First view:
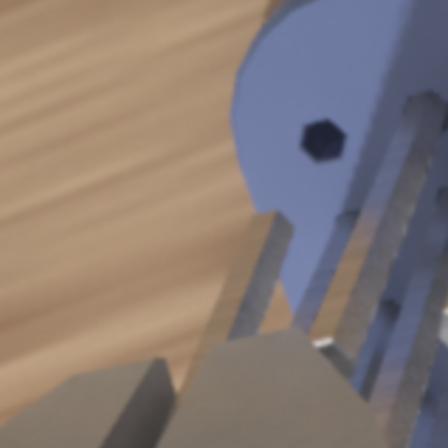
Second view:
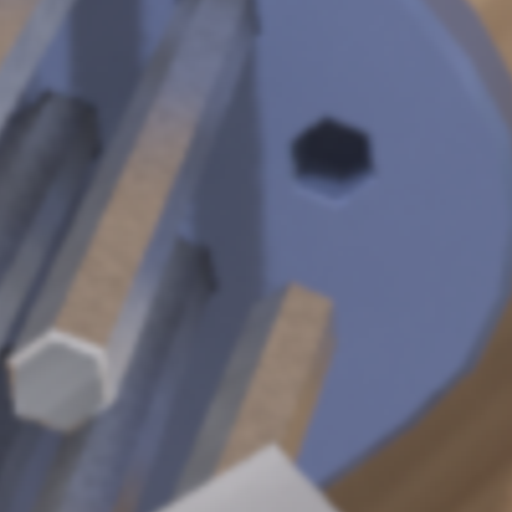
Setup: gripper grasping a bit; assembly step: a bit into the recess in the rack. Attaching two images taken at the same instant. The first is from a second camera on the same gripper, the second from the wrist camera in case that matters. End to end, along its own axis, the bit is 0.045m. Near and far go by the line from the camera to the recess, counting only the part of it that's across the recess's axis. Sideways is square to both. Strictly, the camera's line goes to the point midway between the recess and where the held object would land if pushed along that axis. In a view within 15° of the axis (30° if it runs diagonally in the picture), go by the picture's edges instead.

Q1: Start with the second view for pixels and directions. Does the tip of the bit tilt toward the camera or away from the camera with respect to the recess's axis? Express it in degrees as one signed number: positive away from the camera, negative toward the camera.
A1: -3
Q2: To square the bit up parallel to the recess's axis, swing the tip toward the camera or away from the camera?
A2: Away
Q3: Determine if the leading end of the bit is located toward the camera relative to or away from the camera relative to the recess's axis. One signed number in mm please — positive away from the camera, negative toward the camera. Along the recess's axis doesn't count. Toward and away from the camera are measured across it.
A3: 0.3
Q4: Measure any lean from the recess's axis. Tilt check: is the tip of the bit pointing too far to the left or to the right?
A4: right
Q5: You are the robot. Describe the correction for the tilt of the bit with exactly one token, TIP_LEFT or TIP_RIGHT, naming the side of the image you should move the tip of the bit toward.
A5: TIP_LEFT
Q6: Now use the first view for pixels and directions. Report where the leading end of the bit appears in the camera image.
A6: x=271, y=230
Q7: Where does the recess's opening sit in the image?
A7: x=323, y=141
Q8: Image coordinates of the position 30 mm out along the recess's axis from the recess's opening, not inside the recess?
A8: x=230, y=318
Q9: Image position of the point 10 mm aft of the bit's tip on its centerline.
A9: x=247, y=293
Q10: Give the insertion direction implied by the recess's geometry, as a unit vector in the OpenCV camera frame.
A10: [0.07, -0.23, 0.97]
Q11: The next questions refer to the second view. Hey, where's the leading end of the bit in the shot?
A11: x=296, y=322
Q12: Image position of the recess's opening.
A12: x=331, y=161
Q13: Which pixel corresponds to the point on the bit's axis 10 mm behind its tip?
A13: x=252, y=436
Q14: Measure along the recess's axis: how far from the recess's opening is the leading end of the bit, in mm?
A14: 17.7 mm
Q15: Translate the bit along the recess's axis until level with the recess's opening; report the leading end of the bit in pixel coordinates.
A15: x=337, y=170
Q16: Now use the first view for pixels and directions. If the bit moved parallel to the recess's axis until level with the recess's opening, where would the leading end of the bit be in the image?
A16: x=321, y=135
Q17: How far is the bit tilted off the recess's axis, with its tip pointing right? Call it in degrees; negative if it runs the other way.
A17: -3
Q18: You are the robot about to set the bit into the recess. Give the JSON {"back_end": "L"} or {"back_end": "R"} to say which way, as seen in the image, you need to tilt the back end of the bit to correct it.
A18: {"back_end": "L"}
